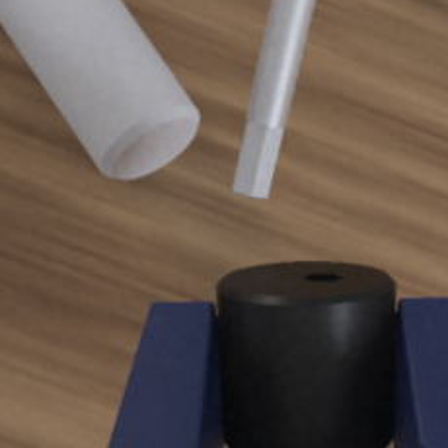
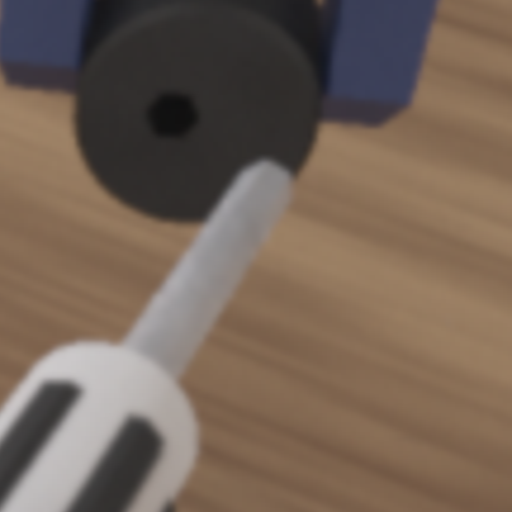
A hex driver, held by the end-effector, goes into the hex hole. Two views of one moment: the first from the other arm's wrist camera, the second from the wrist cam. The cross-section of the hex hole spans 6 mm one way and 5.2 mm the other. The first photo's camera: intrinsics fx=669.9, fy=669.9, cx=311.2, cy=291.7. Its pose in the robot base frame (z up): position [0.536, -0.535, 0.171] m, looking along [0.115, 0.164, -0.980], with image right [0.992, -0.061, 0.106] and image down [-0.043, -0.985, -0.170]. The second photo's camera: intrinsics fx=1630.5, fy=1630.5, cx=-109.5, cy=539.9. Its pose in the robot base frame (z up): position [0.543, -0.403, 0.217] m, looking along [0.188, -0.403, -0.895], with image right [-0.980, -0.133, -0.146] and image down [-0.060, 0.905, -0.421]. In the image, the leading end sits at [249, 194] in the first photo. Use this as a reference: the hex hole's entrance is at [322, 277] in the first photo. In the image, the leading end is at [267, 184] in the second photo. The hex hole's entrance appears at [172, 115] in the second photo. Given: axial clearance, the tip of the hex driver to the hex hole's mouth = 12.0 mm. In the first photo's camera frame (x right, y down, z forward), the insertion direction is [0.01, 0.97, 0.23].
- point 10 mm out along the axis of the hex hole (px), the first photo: [322, 208]
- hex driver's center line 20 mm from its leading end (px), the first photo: [282, 47]
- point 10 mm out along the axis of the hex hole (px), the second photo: [166, 162]
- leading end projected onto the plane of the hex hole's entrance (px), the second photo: [269, 126]
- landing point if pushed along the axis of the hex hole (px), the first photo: [252, 278]
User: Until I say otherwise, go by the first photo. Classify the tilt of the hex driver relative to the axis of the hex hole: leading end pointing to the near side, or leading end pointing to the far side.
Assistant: far side
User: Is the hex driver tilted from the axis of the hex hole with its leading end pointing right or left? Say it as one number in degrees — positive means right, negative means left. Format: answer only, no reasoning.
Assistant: -15
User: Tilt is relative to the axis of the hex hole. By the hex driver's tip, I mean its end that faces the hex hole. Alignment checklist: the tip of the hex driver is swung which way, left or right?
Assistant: left
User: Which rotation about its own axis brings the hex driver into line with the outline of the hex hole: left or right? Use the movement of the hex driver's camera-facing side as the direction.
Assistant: right
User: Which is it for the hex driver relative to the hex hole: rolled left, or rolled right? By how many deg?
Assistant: left, 20°
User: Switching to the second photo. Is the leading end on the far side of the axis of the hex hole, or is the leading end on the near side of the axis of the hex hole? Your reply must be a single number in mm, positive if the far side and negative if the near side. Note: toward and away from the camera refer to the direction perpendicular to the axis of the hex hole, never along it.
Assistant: +1.0
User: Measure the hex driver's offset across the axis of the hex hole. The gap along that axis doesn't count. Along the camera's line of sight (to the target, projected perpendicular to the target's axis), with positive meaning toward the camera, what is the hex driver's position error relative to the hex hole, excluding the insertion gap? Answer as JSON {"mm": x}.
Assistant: {"mm": -1.0}
